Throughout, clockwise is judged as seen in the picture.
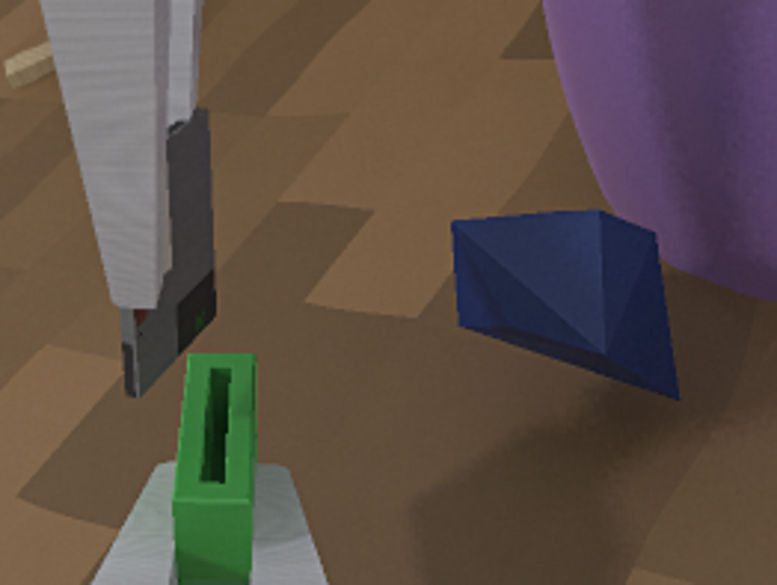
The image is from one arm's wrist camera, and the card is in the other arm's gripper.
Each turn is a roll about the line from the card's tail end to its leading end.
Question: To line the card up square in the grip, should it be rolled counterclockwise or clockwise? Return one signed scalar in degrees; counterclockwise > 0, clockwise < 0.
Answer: 17
